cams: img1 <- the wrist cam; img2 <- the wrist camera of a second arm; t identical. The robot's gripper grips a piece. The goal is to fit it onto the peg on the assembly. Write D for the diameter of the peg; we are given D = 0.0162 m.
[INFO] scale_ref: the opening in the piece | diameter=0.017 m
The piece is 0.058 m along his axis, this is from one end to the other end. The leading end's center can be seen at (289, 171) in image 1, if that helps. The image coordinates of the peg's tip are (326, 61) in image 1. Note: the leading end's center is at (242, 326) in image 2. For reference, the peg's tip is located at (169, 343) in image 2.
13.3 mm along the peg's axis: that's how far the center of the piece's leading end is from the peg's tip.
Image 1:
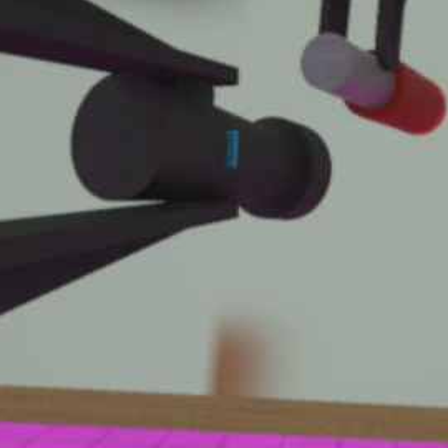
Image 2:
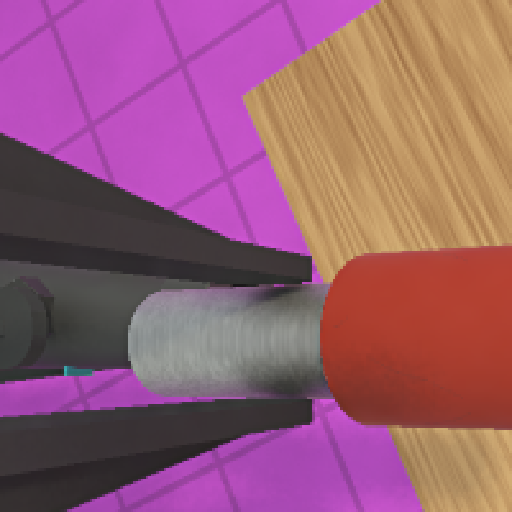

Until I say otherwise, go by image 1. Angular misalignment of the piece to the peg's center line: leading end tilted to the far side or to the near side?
near side
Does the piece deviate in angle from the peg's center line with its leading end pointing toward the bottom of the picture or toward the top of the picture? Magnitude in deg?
down, 2.7°
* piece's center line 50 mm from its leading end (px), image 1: (150, 142)
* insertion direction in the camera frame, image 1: [0.35, 0.03, 0.93]
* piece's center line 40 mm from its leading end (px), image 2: (80, 315)
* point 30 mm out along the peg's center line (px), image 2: (34, 346)
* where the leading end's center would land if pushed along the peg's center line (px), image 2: (299, 325)
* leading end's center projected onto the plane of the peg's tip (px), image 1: (311, 173)
